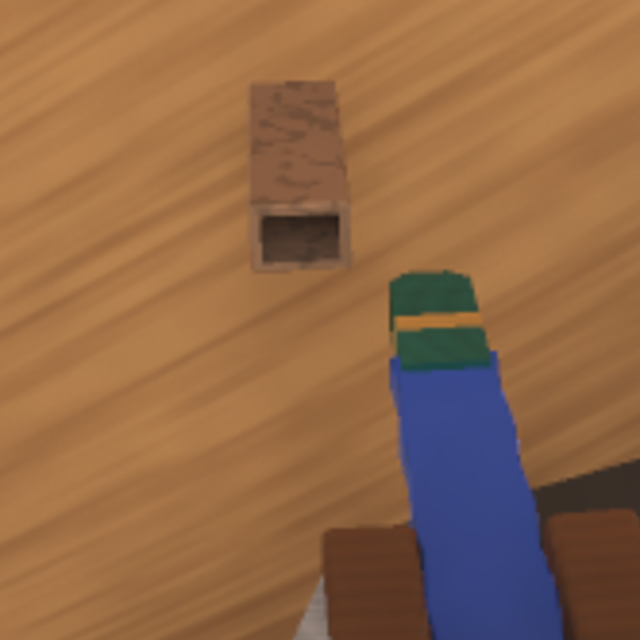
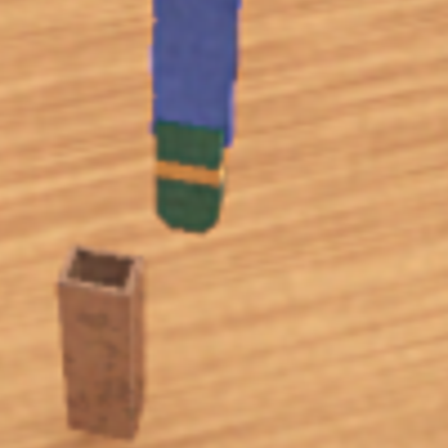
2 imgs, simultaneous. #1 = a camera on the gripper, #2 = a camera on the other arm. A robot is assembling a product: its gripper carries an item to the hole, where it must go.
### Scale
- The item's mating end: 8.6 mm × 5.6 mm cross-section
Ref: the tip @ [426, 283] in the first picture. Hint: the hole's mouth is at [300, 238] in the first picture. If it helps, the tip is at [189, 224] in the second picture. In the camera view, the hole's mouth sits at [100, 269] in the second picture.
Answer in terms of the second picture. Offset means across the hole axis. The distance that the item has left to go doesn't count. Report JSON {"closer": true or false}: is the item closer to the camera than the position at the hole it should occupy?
{"closer": true}
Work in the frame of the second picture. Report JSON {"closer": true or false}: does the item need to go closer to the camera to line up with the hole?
{"closer": false}
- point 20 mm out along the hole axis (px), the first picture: [305, 327]
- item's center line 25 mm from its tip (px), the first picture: [451, 411]
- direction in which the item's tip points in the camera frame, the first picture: [-0.01, -0.29, 0.96]
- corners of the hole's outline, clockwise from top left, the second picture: [76, 249], [134, 259], [124, 289], [65, 278]
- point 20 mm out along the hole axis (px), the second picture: [96, 173]
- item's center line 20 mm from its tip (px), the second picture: [193, 118]
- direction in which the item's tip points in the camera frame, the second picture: [0.06, 0.71, 0.70]
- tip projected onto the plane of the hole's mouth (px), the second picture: [187, 283]
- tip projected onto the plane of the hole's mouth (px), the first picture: [415, 230]
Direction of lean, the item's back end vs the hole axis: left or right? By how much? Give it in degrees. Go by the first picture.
0.0 degrees
